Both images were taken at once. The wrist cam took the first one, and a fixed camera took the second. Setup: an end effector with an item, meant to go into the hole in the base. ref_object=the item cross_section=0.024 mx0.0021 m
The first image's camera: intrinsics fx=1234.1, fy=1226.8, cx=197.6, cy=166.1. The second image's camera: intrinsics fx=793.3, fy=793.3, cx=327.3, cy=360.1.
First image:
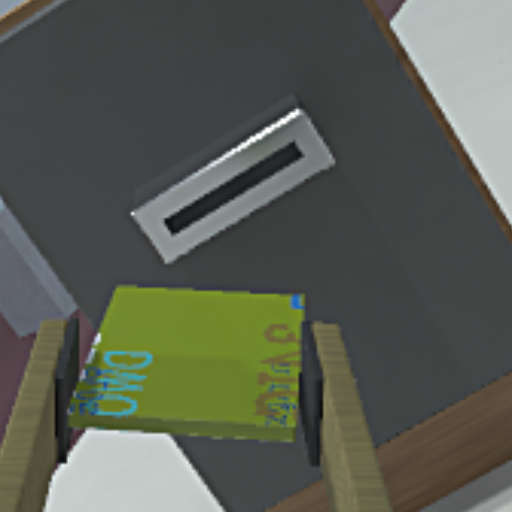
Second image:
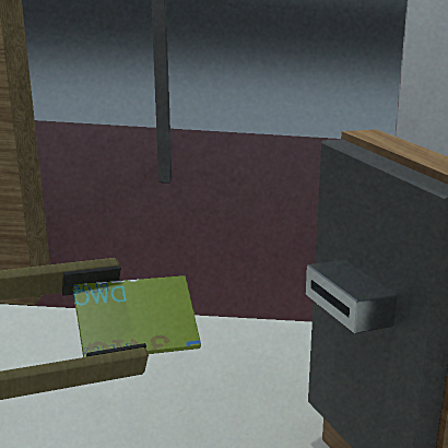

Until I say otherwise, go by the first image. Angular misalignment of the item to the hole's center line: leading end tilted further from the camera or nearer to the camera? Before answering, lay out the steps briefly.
Leading end at x=210, y=297
30 mm back along its center line: x=182, y=417
If it were straight, that would be at x=213, y=400
The difference has a component of 16.2 px further from the camera
At about 8.66 px/mm, that's 16.2 / 8.66 = 1.9 mm
Its rear end leans asin(1.9 / 30) = 4° that way, so its leading end points nearer to the camera
=> Nearer

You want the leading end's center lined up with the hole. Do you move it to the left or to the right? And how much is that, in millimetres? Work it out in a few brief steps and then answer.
Leading end at x=210, y=297, hole at x=232, y=188
Gap along the axis ≈ 42.4 mm
Pushed straight in, it lands at x=207, y=203
Its miss has a component of 26.5 px to the left
Scale that way ≈ 6.2 px/mm
Offset = 26.5 / 6.2 = 4.3 mm
=> Right, 4.3 mm

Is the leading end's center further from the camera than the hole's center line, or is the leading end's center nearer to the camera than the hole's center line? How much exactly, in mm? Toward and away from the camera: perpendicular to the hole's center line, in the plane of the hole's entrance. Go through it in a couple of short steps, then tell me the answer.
The first image: leading end at x=210, y=297, hole at x=232, y=188
The second image: leading end at x=192, y=311, hole at x=329, y=297
Let g be the gap along the axis, d the offset away from the first image's camera, and s the offset to the right in the first image
s ≈ -4.3 mm
In the first image it looks 13.7 mm out along the axis: 0.28 g + 0.96 d + 0.04 s = 13.7
In the second image it looks 39.7 mm out along the axis: 0.89 g + 0.37 d - 0.27 s = 39.7
Solving: g = 42.4 mm, d = 2.1 mm
=> Further, 2.1 mm

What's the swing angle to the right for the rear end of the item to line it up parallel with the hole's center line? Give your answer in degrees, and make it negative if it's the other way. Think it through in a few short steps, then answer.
Leading end at x=210, y=297
30 mm back along its center line: x=182, y=417
If it were straight, that would be at x=213, y=400
The difference has a component of 31.9 px to the left
At about 9.51 px/mm, that's 31.9 / 9.51 = 3.4 mm
Its rear end leans asin(3.4 / 30) = 7° that way, so its leading end points to the right
=> 7

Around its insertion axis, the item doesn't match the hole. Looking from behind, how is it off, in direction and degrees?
Clockwise by 33°

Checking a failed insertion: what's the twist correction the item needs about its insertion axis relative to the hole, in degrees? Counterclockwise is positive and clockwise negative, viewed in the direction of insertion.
33°
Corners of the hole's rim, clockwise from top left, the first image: x=162, y=220, x=294, y=140, x=304, y=156, x=172, y=236
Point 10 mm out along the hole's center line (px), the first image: x=234, y=206
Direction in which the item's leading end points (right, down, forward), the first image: [0.11, -0.32, 0.94]
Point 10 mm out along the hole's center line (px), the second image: x=300, y=302
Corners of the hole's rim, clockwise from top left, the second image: x=311, y=279, x=349, y=308, x=349, y=318, x=310, y=288
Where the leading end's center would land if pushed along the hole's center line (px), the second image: x=322, y=292
